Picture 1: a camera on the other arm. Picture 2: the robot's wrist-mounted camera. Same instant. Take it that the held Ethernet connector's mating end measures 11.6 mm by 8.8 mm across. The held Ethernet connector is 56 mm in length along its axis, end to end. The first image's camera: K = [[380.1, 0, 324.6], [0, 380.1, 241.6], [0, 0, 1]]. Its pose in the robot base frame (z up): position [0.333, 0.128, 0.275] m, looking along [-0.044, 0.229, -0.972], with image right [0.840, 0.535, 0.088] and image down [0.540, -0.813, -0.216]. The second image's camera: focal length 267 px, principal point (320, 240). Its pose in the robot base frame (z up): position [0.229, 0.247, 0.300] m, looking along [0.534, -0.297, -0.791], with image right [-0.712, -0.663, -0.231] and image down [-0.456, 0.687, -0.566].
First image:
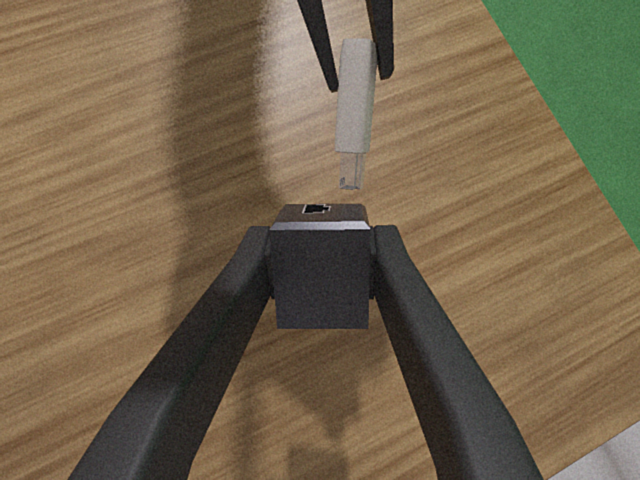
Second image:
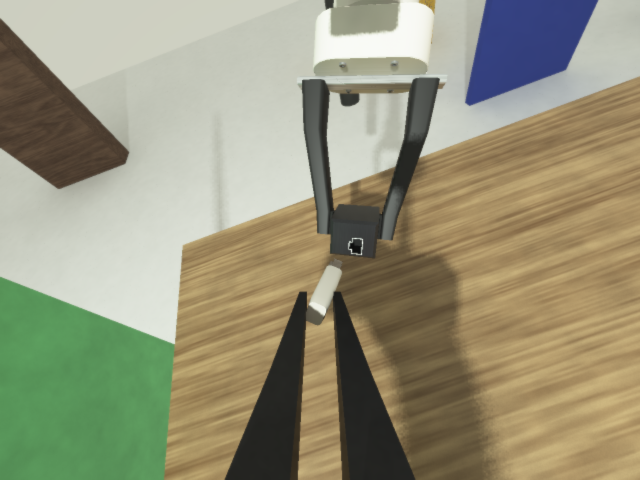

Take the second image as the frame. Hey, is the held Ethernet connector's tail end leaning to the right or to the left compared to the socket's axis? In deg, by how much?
4° left

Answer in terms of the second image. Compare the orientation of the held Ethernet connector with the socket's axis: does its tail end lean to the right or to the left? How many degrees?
4° left

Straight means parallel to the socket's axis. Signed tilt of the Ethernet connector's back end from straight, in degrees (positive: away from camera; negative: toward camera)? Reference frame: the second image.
+4°

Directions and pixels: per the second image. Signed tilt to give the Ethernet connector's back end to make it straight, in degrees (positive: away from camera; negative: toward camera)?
-4°

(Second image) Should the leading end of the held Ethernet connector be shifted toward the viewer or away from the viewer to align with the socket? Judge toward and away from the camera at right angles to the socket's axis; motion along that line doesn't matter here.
Toward

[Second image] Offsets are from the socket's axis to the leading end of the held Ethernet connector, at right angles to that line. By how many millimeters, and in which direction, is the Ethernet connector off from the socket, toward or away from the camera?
18 mm away from the camera

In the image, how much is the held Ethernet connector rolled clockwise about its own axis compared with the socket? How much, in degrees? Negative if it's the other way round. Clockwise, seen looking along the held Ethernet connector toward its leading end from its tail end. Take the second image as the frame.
16

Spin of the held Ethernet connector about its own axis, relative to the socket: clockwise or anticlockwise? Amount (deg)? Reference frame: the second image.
16° clockwise
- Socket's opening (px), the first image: (314, 208)
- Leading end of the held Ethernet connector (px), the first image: (349, 187)
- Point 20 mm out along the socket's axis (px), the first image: (312, 157)
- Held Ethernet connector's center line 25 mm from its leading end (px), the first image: (354, 127)
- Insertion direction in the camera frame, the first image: [0.02, 0.94, 0.35]
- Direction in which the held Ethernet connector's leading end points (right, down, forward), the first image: [-0.06, 0.95, 0.30]
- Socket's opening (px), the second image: (356, 246)
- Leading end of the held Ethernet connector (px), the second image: (336, 265)
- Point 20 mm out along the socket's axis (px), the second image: (354, 258)
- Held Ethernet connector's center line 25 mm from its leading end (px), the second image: (328, 284)
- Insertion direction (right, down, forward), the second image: [0.21, -0.39, 0.90]
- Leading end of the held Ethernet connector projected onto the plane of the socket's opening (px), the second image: (337, 263)
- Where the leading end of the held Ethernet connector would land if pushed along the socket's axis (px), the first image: (349, 198)

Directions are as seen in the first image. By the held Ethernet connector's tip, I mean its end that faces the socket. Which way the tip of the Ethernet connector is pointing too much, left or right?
It points too much to the left.

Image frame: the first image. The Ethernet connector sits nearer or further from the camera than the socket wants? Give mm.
Further, 16 mm.

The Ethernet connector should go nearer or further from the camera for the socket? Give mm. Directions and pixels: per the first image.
Nearer, 16 mm.
